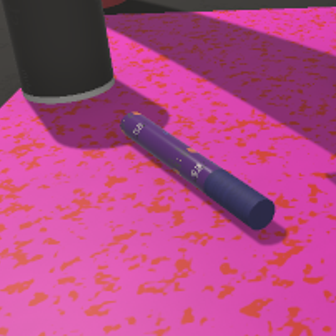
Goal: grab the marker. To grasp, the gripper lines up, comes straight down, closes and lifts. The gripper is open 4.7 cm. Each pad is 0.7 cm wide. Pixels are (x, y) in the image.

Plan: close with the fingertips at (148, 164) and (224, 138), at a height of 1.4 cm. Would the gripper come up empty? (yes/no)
yes
